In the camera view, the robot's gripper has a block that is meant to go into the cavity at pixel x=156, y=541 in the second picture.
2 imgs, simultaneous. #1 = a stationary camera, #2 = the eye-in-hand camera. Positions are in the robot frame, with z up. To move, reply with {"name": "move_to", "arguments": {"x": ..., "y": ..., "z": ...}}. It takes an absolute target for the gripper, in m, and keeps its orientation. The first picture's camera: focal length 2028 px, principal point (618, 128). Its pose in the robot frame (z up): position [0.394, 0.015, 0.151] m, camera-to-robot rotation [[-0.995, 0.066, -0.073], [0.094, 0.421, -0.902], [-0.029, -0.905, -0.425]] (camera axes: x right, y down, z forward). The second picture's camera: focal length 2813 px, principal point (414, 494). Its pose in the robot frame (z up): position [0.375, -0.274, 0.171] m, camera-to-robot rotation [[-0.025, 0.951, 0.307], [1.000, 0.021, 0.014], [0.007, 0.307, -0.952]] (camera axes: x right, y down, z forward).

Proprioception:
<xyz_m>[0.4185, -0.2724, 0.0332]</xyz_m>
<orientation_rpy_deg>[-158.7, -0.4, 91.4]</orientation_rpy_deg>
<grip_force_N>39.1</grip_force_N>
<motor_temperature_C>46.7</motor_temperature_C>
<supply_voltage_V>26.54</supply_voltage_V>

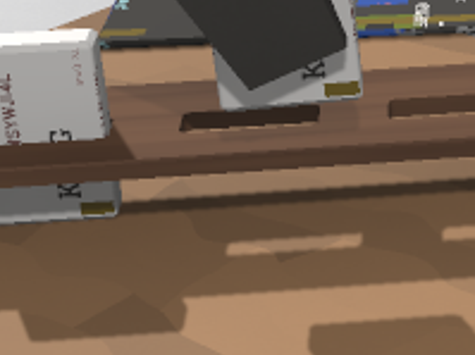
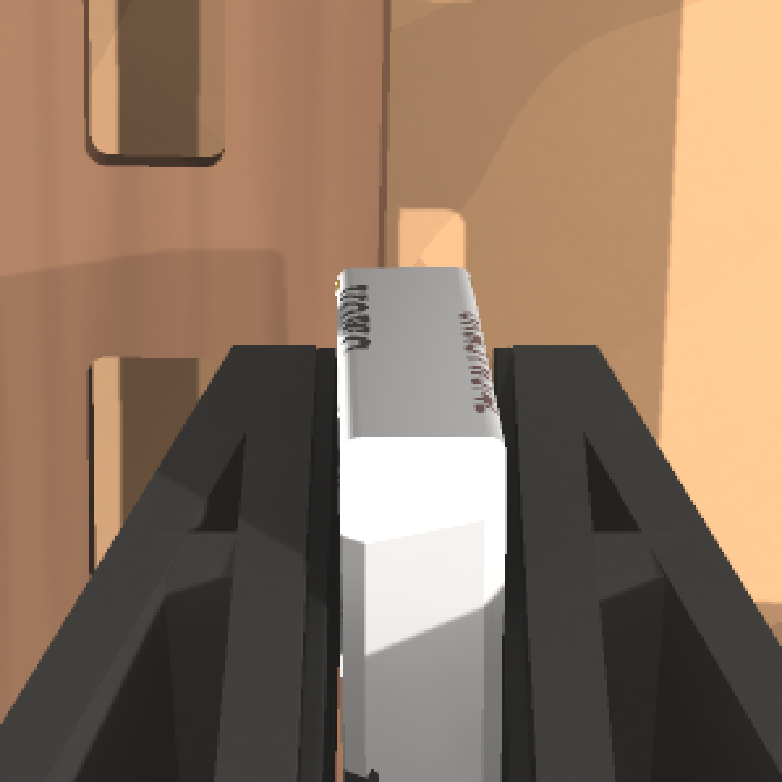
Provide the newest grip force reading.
39.1 N
